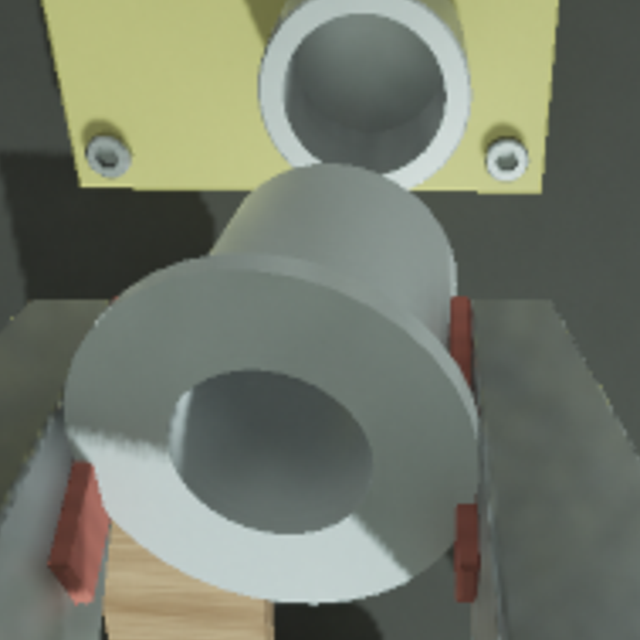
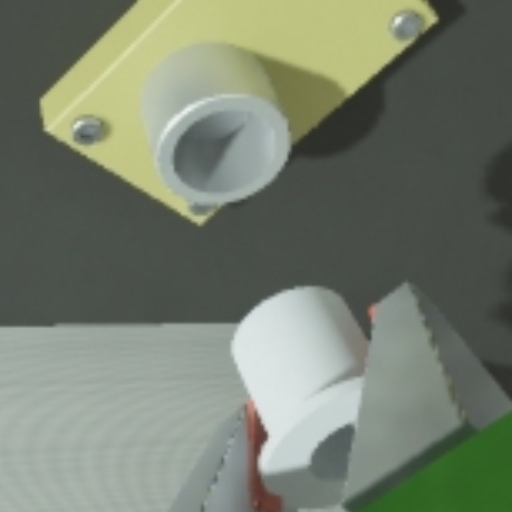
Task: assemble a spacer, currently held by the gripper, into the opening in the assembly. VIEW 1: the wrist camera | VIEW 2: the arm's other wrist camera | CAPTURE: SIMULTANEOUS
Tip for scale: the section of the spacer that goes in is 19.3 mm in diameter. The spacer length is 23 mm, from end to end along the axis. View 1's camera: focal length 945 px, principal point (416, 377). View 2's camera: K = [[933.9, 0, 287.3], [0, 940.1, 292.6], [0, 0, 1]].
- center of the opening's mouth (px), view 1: (364, 98)
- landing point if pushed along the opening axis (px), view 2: (225, 153)
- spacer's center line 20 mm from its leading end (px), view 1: (282, 423)
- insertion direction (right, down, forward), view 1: [0.00, -0.57, 0.82]
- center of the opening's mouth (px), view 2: (225, 153)

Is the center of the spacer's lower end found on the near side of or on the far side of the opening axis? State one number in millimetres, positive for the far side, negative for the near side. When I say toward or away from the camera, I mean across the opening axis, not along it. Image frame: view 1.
0.0
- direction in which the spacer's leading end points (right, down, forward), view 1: [0.12, -0.57, 0.82]

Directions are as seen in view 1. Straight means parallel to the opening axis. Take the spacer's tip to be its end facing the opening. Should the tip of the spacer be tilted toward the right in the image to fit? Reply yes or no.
no

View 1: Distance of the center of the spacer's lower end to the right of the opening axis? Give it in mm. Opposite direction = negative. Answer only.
-0.1
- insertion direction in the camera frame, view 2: [-0.27, -0.73, 0.62]
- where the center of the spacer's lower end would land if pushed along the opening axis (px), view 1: (363, 98)
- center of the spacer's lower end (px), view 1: (339, 275)
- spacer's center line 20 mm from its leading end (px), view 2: (342, 431)
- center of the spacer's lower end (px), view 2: (291, 333)
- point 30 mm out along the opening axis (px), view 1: (350, 204)
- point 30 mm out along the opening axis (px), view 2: (267, 270)

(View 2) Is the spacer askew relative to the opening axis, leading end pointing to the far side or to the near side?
far side

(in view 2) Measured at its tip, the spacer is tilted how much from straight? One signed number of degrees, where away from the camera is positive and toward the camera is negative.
+3°

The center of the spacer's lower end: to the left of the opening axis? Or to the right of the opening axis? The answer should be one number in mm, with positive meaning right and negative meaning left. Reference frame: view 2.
+0.1
